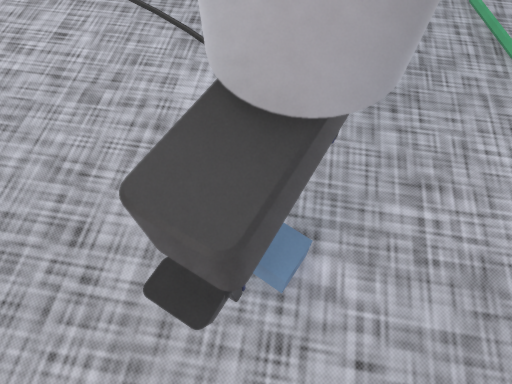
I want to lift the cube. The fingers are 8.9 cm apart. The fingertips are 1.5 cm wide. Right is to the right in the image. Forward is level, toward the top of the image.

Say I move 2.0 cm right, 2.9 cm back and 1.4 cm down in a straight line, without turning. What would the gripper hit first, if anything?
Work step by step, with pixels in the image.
Path of the gripper's tip: (280, 200) to (322, 266)
Height above the table: 3.5 cm to 2.1 cm
Nothing is in the way.
Answer: Nothing
